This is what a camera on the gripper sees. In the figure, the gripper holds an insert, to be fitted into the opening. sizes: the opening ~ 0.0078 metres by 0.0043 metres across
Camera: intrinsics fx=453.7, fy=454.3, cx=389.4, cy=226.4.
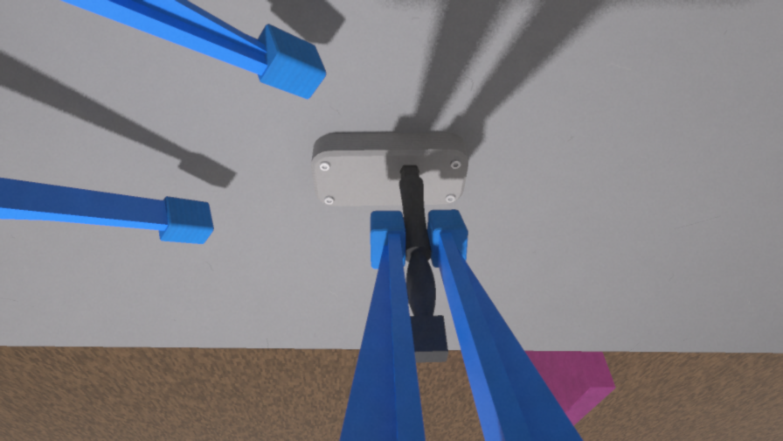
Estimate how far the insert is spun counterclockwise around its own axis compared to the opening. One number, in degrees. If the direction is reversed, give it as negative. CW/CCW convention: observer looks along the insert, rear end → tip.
0
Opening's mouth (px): (409, 169)
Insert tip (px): (409, 170)
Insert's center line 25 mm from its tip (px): (414, 219)
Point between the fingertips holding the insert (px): (414, 228)
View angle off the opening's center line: 41°
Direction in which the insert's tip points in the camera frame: [-0.03, -0.74, 0.67]
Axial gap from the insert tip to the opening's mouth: 1 mm
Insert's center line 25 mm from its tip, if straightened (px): (414, 219)
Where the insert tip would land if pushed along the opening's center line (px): (409, 169)
